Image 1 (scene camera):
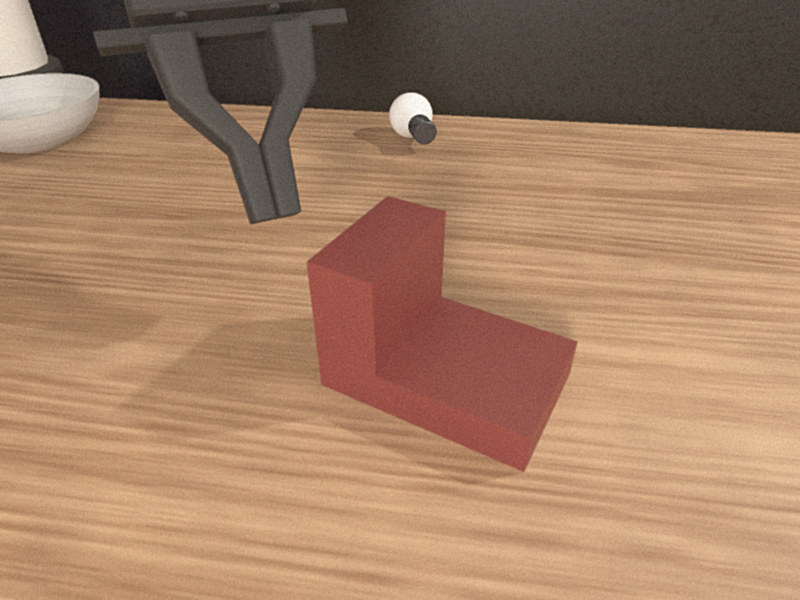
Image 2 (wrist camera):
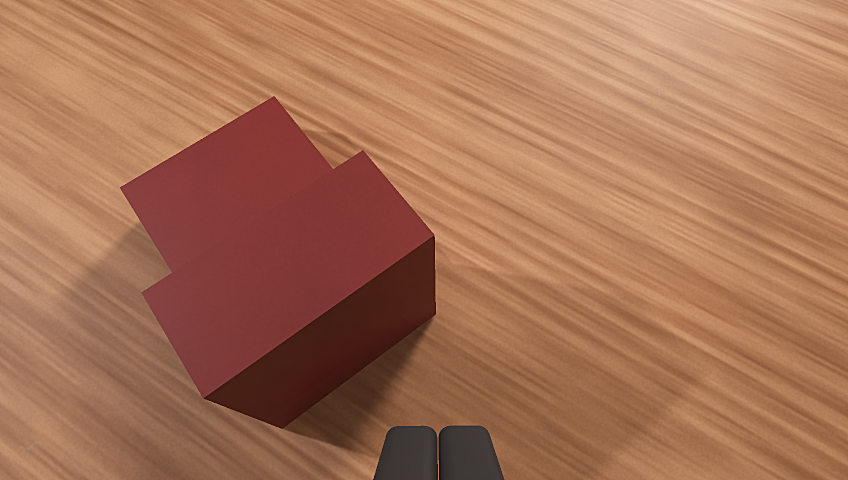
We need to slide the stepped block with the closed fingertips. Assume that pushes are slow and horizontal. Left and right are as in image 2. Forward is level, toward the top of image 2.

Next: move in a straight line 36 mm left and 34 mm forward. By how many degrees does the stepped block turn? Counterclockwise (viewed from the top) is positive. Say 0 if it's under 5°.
-13
